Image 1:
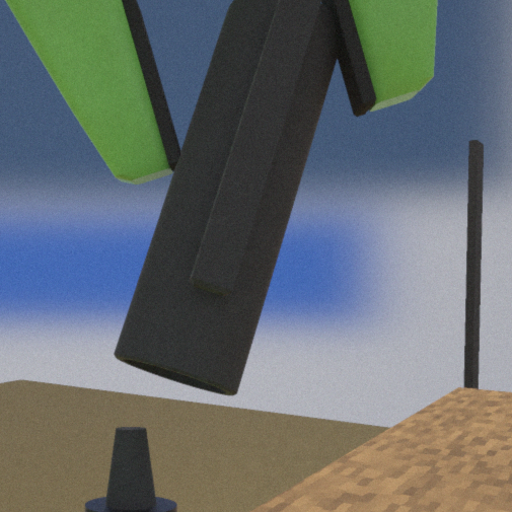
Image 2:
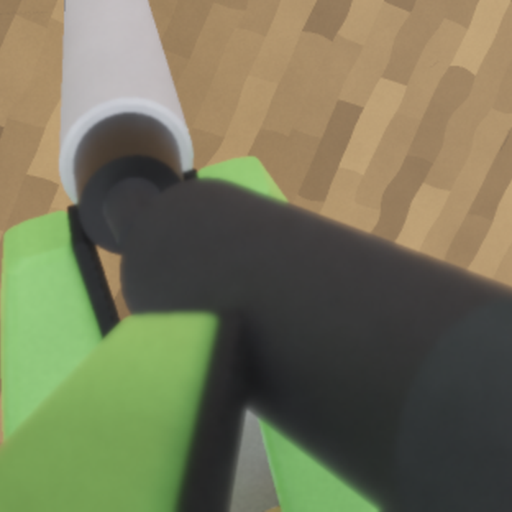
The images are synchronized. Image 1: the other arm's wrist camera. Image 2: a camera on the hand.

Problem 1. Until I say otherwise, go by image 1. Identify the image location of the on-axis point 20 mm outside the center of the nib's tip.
(131, 264)
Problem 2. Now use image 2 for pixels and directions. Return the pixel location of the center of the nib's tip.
(137, 239)
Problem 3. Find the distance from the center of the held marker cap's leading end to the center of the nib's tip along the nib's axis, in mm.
6.3 mm
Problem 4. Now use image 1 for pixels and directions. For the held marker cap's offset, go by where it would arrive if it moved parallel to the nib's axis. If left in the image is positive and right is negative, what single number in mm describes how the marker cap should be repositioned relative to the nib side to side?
+5.2 mm
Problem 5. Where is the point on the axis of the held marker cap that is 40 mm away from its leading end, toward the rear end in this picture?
(266, 82)
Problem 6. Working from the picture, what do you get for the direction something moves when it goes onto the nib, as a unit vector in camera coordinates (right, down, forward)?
[0.00, 1.00, -0.08]
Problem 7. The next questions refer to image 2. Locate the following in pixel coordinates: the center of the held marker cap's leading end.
(198, 259)
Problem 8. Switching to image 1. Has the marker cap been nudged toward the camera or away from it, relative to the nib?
Toward it
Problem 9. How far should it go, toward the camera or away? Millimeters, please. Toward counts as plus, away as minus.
-1.0 mm
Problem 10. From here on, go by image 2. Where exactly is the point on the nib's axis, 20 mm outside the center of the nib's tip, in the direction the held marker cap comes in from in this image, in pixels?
(150, 336)
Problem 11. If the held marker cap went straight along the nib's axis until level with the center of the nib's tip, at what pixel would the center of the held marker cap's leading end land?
(192, 233)
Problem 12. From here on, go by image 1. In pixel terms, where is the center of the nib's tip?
(131, 428)
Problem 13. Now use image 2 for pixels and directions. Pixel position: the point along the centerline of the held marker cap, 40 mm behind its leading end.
(431, 388)
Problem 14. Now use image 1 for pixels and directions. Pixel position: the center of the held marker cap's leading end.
(174, 376)
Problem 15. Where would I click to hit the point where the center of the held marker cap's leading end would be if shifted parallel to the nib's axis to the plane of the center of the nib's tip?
(174, 429)
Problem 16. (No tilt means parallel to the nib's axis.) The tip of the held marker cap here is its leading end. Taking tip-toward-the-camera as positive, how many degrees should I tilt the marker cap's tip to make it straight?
-6 degrees
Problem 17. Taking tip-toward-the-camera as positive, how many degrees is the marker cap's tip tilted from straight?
6 degrees
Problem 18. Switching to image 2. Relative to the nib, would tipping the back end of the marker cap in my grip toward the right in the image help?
No
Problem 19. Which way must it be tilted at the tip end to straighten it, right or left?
right
